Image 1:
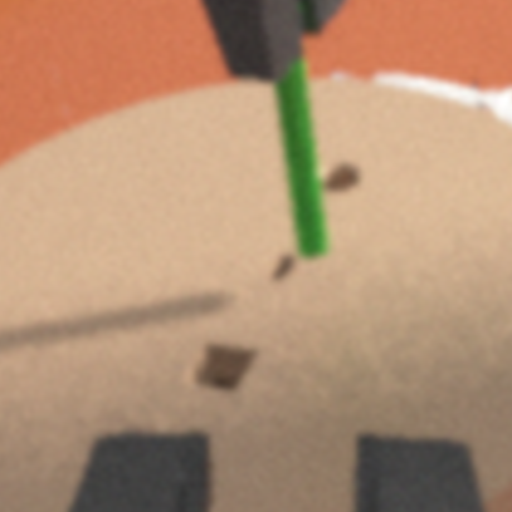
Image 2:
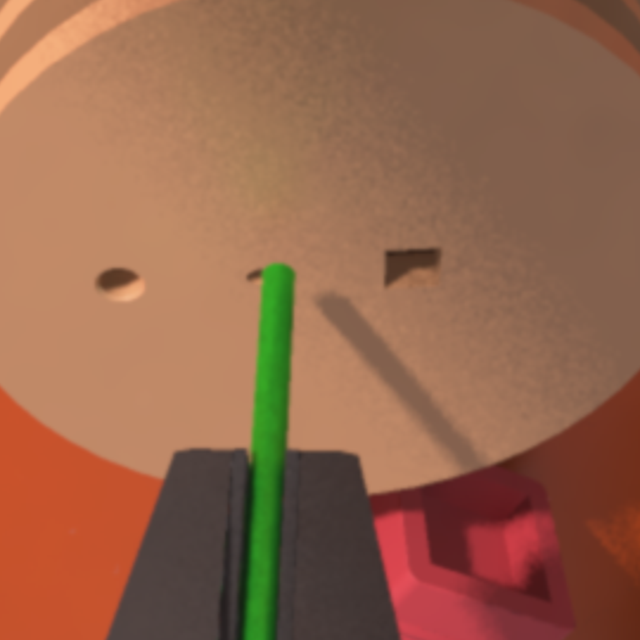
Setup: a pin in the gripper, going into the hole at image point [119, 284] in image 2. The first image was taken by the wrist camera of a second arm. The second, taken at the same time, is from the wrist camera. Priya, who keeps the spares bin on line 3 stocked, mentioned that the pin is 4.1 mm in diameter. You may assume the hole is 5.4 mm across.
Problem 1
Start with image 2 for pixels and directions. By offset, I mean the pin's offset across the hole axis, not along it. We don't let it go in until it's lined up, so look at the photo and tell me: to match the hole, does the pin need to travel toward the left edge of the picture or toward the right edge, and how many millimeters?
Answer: Toward the left edge, 20 mm
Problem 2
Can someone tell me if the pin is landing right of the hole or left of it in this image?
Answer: It's landing right of it.
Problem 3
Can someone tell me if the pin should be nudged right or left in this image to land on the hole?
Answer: It should be nudged left.
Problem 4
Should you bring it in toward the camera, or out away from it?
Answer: Out away from it
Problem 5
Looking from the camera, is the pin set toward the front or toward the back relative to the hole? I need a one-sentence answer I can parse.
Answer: It is set toward the front.
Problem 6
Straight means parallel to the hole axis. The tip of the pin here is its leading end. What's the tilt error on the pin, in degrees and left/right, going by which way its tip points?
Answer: 5° right
